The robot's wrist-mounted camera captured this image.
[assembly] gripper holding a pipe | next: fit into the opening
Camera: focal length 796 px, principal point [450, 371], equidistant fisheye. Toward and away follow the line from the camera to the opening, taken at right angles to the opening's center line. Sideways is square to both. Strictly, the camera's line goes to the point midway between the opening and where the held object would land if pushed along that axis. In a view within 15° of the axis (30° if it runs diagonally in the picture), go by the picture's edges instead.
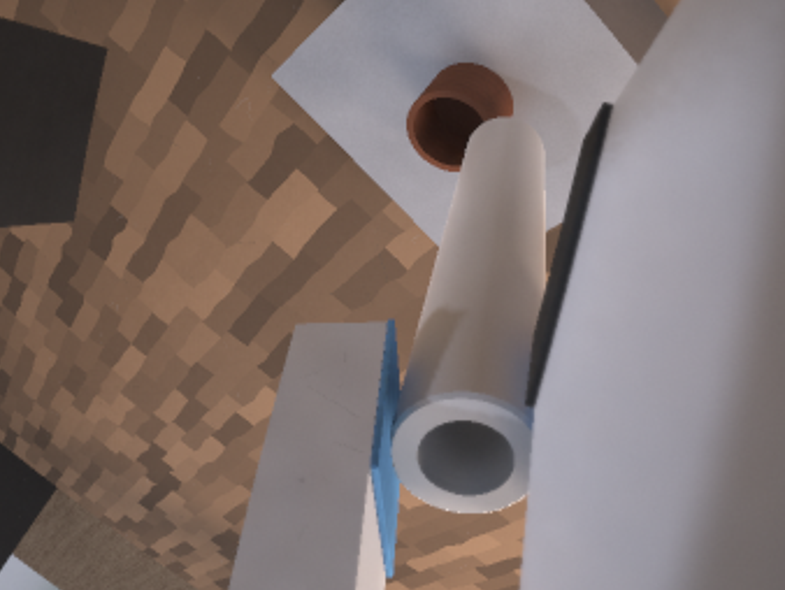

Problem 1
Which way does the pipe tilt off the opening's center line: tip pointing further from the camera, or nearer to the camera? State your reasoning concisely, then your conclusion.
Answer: Tip at [505, 154]
50 mm back along its center line: [495, 235]
If it were straight, that would be at [439, 274]
The difference has a component of 54.8 px nearer to the camera
At about 3.84 px/mm, that's 54.8 / 3.84 = 14.3 mm
Its rear end leans asin(14.3 / 50) = 17° that way, so its tip points further from the camera
Answer: Further
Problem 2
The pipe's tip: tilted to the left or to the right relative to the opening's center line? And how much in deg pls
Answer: 5 degrees left
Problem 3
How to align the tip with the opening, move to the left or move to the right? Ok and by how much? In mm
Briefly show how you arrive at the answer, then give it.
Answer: Tip at [505, 154], opening at [450, 132]
Gap along the axis ≈ 6.1 mm
Pushed straight in, it lands at [511, 142]
Its miss has a component of 57.8 px to the right
Scale that way ≈ 3.89 px/mm
Offset = 57.8 / 3.89 = 14.9 mm
Answer: 14.9 mm left
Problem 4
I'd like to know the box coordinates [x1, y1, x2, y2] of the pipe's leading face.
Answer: [466, 117, 544, 190]
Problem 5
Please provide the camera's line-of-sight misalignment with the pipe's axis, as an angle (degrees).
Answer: 18
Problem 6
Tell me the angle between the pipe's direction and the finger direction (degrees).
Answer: 8
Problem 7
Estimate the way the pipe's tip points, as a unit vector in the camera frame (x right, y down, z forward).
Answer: [0.10, -0.56, 0.83]
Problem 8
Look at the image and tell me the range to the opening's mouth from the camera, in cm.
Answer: 20.9 cm
